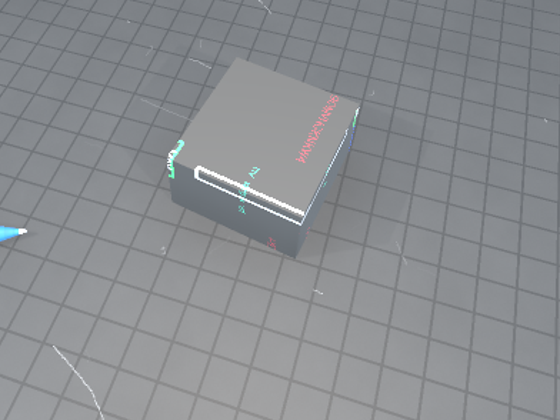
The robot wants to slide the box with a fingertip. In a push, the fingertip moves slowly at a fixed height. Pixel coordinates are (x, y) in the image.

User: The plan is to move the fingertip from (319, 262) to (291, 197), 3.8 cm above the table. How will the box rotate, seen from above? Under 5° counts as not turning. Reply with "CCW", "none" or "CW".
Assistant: none
